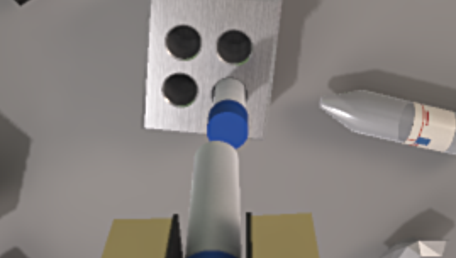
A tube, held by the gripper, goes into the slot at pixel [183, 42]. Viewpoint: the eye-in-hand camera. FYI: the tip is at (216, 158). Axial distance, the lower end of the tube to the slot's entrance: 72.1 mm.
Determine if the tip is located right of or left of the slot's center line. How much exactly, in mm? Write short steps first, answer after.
Tip at (216, 158), slot at (183, 42)
Gap along the axis ≈ 72.1 mm
Pushed straight in, it lands at (224, 66)
Its miss has a component of 44.9 px right
Scale that way ≈ 2.8 px/mm
Offset = 44.9 / 2.8 = 16.0 mm
So: right, 16.0 mm

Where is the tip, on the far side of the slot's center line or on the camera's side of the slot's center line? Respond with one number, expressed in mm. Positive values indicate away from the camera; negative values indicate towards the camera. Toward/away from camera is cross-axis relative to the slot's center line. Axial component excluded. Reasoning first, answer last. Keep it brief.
Tip at (216, 158), slot at (183, 42)
Gap along the axis ≈ 72.1 mm
Pushed straight in, it lands at (224, 66)
Its miss has a component of 15.1 px away from the camera
Scale that way ≈ 2.66 px/mm
Offset = 15.1 / 2.66 = 5.7 mm
So: 5.7
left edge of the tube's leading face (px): (196, 155)
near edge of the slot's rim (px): (186, 26)
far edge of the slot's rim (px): (180, 59)
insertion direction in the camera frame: [-0.01, -0.30, 0.95]
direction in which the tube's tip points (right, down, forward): [-0.03, -0.34, 0.94]
